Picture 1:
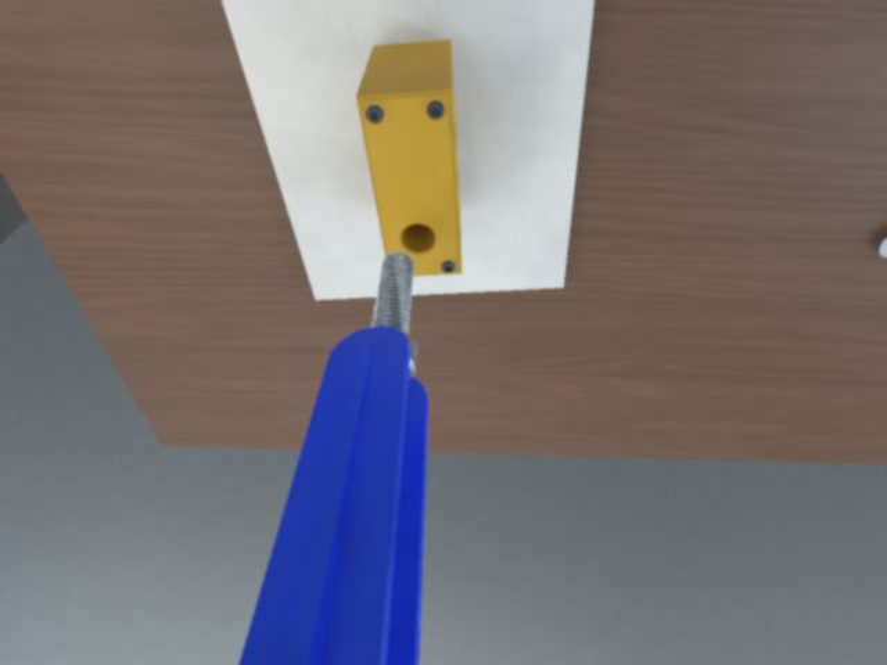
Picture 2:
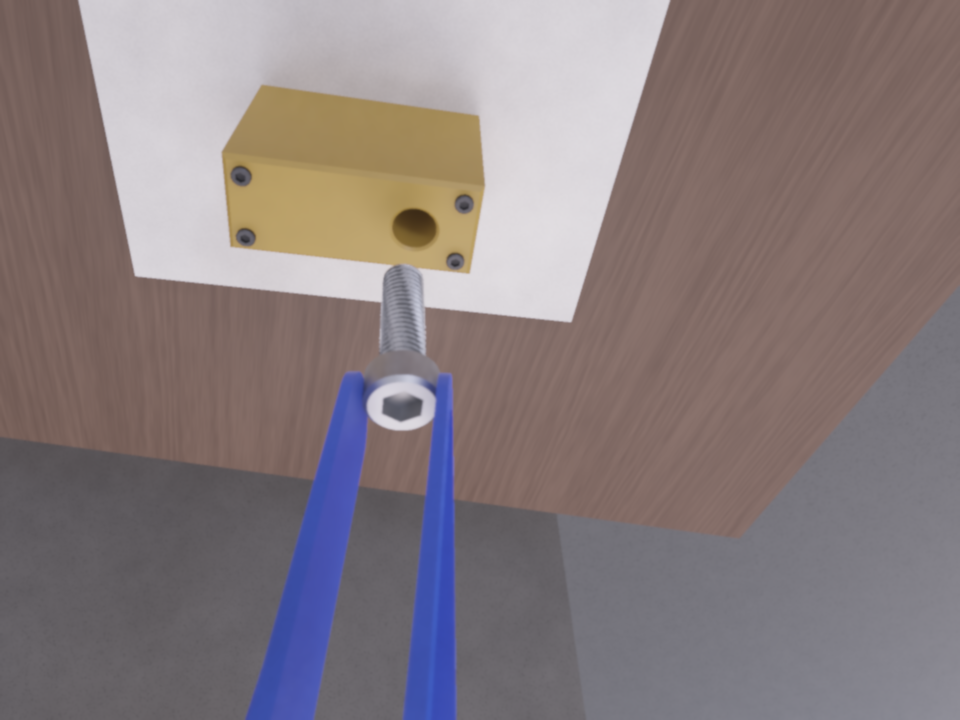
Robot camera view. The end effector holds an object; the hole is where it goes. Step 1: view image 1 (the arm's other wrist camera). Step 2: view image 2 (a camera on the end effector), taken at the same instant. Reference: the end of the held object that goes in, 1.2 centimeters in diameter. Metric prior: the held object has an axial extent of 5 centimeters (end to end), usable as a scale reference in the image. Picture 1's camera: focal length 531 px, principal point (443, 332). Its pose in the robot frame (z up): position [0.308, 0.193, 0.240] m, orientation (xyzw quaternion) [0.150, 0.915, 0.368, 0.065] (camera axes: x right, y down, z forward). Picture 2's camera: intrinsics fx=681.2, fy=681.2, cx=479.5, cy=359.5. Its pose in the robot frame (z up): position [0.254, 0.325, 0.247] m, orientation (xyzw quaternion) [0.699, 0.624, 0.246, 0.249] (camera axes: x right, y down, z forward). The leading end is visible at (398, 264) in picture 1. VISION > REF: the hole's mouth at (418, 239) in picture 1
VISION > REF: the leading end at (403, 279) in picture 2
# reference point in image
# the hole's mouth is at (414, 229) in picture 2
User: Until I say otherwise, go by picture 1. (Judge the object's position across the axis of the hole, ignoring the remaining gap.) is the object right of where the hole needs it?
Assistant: no

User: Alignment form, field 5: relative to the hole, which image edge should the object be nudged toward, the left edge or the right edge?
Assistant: Right edge

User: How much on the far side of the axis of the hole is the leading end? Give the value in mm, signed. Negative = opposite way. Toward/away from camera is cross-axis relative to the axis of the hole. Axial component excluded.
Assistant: -0.7

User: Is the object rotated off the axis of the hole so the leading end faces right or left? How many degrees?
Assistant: Right, 1 deg

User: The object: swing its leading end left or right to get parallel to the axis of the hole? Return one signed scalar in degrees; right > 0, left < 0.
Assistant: -1

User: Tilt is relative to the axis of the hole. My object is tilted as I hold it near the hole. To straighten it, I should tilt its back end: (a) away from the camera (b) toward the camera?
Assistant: b

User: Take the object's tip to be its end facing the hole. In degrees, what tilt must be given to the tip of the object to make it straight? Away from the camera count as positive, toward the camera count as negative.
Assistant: +3°

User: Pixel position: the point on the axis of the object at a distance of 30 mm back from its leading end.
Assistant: (390, 323)

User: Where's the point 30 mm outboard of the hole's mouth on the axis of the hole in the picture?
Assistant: (414, 288)

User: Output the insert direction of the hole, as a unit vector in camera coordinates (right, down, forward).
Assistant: [0.01, -0.69, 0.72]

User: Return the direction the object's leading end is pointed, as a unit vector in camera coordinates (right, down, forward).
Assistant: [0.03, -0.73, 0.68]

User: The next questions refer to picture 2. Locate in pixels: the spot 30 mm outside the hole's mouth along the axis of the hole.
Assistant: (409, 286)

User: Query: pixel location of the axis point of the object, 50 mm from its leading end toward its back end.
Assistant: (402, 406)

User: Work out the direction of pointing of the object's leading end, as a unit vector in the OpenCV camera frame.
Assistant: [-0.08, -0.68, 0.73]

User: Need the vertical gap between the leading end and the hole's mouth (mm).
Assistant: 18.0 mm

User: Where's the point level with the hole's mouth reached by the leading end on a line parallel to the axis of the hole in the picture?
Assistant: (406, 246)

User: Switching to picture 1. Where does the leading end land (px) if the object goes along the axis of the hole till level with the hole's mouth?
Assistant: (401, 236)
